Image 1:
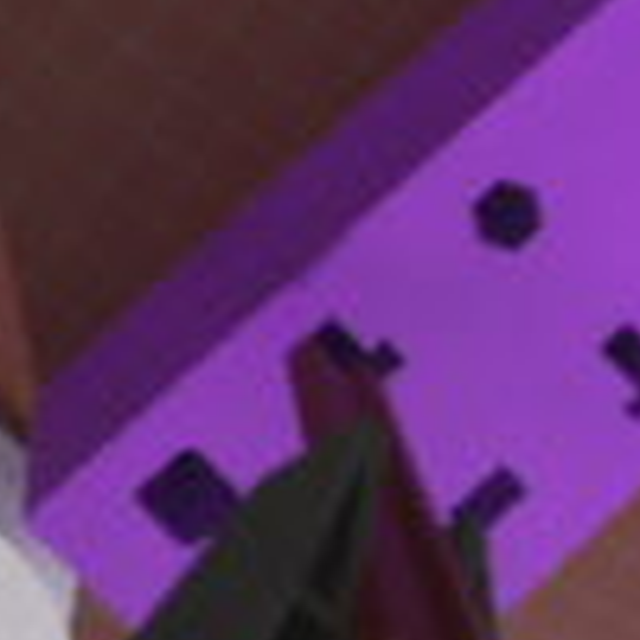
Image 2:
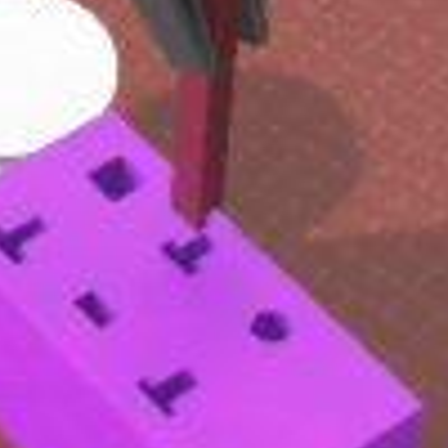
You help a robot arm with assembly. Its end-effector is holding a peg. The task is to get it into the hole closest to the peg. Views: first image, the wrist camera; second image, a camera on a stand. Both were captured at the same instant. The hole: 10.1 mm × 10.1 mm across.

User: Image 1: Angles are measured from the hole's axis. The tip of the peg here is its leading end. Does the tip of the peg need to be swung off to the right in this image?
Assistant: No.

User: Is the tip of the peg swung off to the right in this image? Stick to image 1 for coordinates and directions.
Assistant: Yes.

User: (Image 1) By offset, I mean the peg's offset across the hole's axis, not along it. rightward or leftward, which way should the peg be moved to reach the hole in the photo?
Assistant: rightward

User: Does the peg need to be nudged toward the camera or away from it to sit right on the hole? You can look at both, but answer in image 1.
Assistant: Away from it

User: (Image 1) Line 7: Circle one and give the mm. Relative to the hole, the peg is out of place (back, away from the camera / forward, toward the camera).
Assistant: Forward, toward the camera, 2.4 mm

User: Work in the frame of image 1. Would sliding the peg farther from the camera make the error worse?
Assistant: No

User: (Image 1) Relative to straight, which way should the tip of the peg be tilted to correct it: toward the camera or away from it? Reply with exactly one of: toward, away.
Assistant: toward
